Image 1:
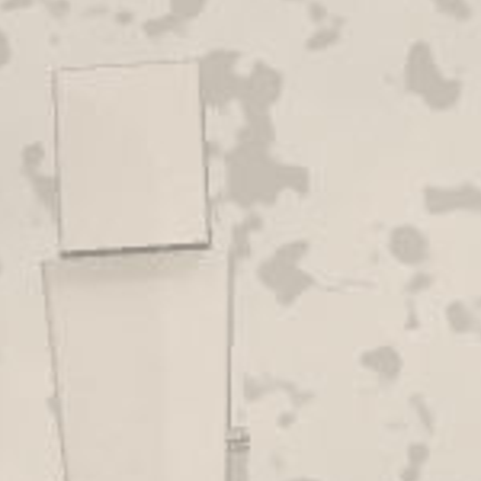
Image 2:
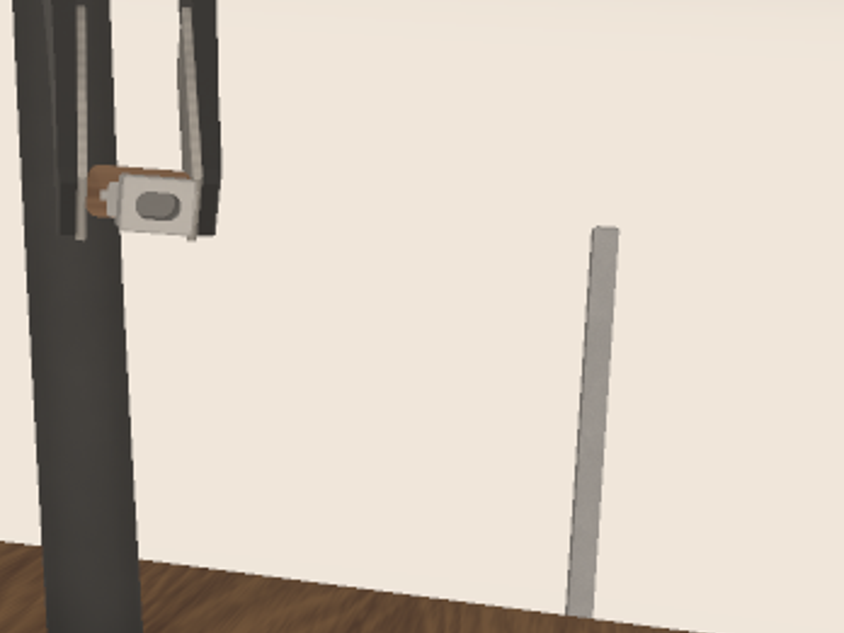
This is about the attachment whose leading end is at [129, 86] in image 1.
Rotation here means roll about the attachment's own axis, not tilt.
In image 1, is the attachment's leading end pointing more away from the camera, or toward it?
Away
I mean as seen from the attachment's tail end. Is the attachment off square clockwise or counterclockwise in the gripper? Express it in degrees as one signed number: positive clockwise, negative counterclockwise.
-4
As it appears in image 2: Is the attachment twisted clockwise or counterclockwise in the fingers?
Clockwise
